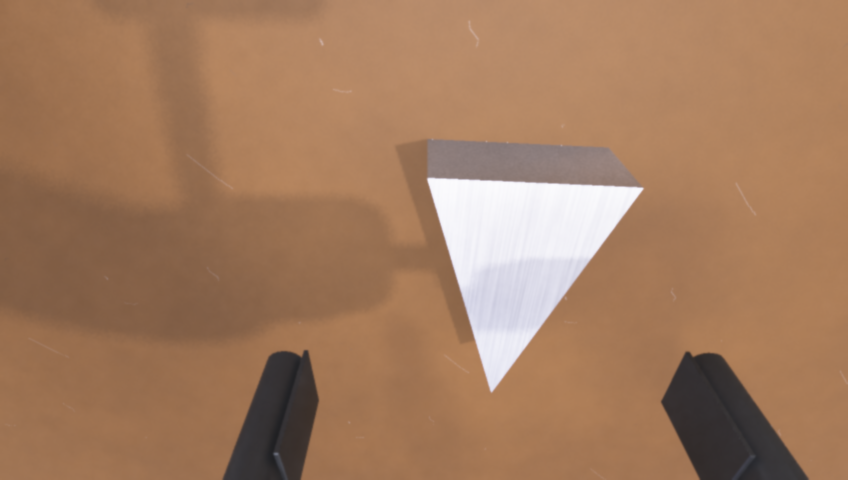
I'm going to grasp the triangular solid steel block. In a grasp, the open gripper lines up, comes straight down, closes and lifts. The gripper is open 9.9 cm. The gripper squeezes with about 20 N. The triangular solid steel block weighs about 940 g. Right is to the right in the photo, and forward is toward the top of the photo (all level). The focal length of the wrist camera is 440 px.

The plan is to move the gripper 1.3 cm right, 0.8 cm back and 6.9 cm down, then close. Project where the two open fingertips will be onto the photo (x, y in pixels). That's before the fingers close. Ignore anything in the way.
[383, 252] and [621, 253]

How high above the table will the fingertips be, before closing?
1.0 cm

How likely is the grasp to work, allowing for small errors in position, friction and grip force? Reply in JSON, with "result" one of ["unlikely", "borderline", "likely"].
{"result": "likely"}

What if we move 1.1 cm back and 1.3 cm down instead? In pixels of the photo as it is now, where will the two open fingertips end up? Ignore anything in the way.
[327, 364] and [642, 365]

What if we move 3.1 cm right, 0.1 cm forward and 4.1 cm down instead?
[426, 280] and [708, 281]

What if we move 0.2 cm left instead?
[306, 376] and [665, 378]

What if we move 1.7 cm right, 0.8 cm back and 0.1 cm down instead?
[378, 390] and [720, 392]
